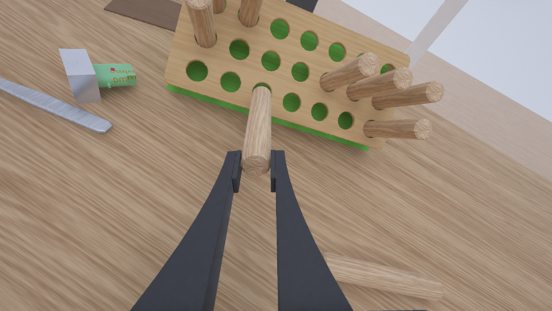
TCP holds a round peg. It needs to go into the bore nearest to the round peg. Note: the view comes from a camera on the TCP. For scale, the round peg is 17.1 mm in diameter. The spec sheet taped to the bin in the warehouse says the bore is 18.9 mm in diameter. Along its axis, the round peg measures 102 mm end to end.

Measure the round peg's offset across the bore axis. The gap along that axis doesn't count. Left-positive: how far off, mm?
3 mm

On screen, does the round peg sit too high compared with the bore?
No

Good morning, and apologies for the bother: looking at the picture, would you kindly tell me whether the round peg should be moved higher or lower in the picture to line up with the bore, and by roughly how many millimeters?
Higher, by 4 mm

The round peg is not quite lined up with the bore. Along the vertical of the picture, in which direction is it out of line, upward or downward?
Downward

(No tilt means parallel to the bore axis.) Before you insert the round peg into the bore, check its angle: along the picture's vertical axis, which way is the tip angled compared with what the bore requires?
Up

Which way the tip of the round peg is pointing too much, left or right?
It points too much to the right.

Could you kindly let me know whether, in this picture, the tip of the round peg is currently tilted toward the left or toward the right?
The tip is tilted toward the right.

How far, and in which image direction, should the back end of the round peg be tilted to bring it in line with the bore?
10° to the right
